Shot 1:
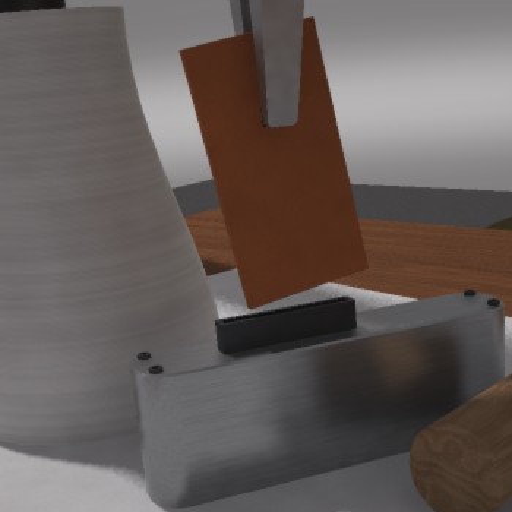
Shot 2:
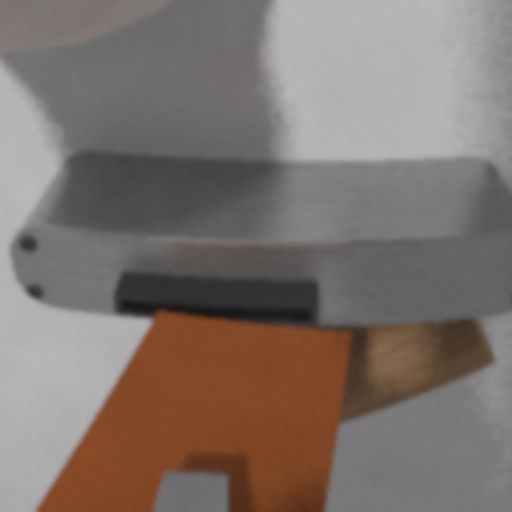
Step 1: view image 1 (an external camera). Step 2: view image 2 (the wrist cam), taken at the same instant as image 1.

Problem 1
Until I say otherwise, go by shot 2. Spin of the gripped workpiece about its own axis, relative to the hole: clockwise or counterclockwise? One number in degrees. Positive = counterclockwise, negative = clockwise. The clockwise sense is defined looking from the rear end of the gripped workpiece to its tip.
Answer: 1

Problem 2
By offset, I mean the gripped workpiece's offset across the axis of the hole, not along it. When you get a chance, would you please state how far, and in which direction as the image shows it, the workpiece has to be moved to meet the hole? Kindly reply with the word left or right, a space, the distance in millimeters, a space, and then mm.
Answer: left 8.2 mm

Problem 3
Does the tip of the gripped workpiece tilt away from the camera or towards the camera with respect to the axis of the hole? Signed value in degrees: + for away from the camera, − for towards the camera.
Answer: 2

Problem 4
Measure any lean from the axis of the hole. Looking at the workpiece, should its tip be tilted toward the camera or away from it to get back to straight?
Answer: toward

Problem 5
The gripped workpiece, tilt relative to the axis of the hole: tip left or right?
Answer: right

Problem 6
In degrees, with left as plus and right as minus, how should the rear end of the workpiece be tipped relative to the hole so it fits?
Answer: -9°

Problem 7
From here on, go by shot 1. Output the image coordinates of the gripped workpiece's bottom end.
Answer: (309, 287)

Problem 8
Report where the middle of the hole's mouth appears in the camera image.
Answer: (286, 310)

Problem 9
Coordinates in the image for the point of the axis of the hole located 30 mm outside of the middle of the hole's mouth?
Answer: (278, 212)

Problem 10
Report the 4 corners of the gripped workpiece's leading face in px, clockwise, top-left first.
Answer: (247, 308), (364, 267), (368, 268), (251, 309)

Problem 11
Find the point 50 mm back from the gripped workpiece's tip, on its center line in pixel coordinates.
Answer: (270, 125)

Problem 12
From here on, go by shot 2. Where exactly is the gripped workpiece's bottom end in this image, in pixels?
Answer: (252, 328)

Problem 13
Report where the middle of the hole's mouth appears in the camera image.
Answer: (215, 312)

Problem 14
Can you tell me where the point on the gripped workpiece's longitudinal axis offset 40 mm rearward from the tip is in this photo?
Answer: (205, 456)

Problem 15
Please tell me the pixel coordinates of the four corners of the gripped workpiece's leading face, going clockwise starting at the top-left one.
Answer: (158, 310), (351, 330), (350, 341), (159, 321)

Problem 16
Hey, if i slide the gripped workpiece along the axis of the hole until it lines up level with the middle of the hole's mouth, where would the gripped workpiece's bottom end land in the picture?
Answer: (253, 313)

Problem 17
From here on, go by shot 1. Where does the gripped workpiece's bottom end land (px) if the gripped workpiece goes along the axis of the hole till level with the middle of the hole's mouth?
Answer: (310, 305)
